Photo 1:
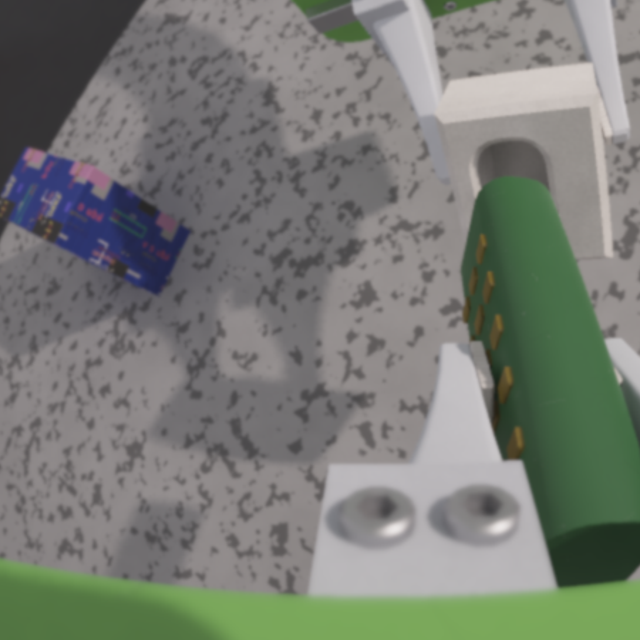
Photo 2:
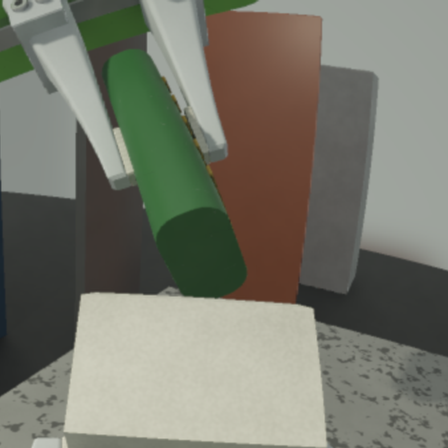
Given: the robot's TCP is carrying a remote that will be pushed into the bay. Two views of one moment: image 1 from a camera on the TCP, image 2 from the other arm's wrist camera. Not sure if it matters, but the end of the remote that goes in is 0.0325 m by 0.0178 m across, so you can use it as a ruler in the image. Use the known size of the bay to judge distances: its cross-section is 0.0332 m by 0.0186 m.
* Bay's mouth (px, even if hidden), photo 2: (204, 365)
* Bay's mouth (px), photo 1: (516, 199)

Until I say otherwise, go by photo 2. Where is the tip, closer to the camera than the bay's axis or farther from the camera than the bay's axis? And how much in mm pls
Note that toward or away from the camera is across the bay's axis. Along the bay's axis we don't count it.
4.7 mm closer
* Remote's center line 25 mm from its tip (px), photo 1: (522, 309)
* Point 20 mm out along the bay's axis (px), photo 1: (510, 240)

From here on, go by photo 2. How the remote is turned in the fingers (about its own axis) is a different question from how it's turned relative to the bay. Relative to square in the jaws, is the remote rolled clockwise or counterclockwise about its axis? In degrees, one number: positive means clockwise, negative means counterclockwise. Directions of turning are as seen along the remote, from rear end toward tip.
+7
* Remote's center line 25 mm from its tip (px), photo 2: (180, 193)
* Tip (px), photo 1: (505, 238)
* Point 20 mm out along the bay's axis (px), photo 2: (203, 291)
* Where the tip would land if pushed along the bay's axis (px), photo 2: (205, 354)

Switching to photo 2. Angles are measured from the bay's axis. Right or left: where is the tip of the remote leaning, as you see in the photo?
right

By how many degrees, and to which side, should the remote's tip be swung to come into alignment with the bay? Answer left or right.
13 degrees, left

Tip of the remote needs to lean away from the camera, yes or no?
Yes

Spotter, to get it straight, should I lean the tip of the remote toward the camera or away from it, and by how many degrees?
Away from the camera, 3°
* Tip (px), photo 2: (204, 258)
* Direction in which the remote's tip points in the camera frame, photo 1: [0.01, -0.63, 0.78]

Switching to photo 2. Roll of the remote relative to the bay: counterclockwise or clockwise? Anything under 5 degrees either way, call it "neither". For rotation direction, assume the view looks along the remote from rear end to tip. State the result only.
Clockwise
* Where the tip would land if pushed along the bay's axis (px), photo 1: (514, 184)

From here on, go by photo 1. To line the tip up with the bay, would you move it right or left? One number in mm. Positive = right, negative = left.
+1.2

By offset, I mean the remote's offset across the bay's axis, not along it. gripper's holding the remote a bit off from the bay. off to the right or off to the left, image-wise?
to the left
